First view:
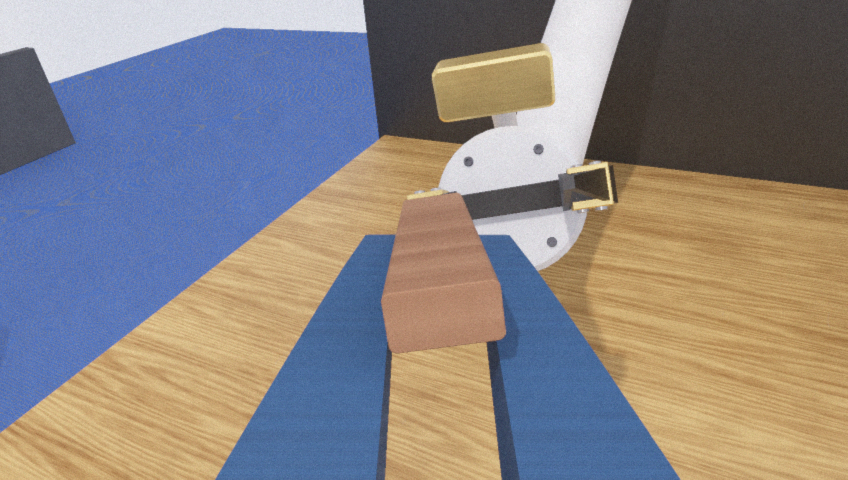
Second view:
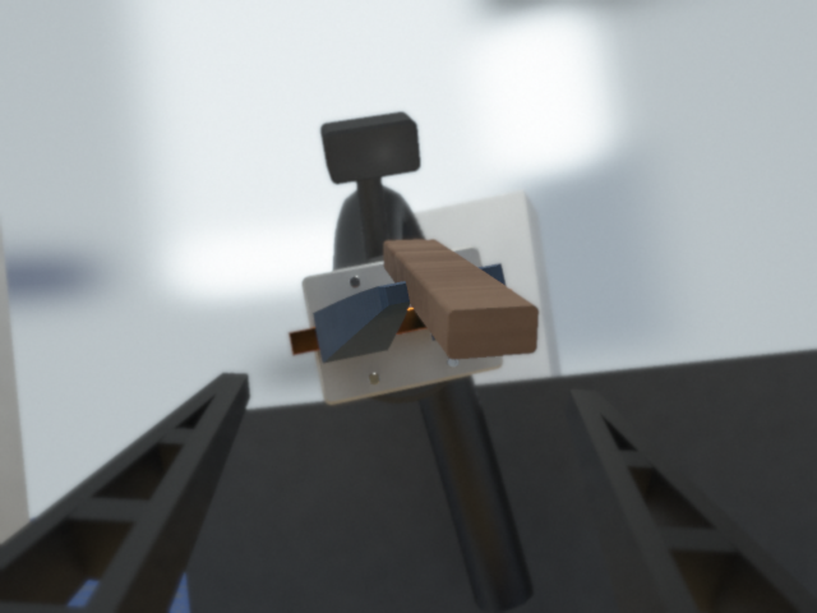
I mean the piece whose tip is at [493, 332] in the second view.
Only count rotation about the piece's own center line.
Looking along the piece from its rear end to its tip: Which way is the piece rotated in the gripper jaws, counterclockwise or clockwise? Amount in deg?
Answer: counterclockwise, 8°
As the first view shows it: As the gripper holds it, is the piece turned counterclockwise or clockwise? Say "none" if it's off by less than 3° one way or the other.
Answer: counterclockwise
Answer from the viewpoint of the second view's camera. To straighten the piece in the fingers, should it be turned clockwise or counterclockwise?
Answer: counterclockwise
